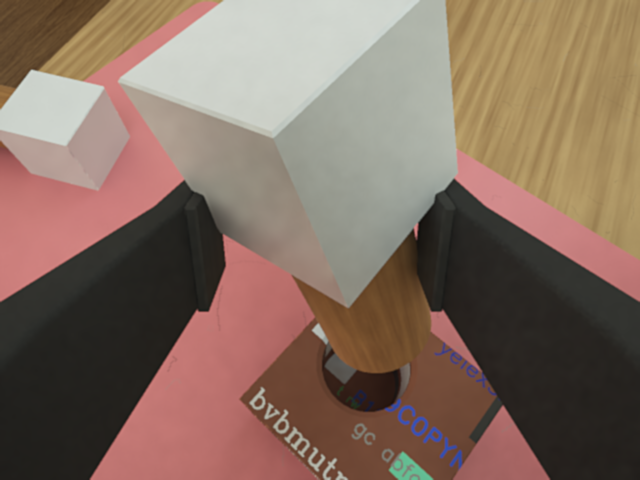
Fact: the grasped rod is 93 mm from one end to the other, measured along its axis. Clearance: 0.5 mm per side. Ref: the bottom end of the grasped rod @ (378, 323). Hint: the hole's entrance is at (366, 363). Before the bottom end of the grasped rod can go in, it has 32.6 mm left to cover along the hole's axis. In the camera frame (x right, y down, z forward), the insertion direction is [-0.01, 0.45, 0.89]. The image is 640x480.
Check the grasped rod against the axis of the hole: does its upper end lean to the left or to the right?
Left
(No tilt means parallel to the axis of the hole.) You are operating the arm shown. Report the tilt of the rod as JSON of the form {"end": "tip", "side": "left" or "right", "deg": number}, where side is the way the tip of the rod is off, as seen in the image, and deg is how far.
{"end": "tip", "side": "right", "deg": 16}
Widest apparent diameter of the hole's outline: 93 px
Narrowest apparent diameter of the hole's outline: 88 px
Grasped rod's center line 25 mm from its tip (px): (361, 276)
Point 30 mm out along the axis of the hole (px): (377, 341)
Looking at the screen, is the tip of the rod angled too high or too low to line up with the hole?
Too low
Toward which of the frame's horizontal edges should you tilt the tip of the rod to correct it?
Toward the top edge
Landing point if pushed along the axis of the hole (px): (367, 350)
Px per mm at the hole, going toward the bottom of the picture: 2.8
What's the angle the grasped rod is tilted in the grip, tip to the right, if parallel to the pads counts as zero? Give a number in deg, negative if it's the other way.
16
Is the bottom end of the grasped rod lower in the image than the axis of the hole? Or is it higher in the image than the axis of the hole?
Higher
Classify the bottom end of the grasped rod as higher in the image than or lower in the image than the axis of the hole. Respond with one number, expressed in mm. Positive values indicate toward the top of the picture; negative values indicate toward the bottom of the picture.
5
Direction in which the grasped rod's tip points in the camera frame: [0.27, 0.61, 0.74]
